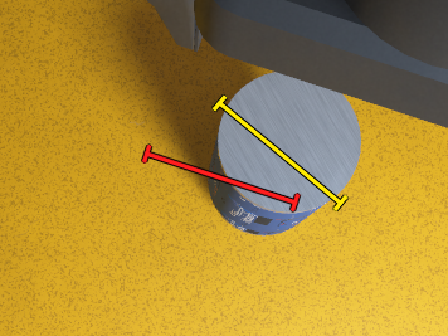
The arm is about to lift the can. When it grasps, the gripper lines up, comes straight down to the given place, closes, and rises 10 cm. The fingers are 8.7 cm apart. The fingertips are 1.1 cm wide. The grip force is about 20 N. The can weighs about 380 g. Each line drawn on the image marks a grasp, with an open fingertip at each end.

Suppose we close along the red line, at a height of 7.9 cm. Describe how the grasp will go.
A finger hits the can on the way in.
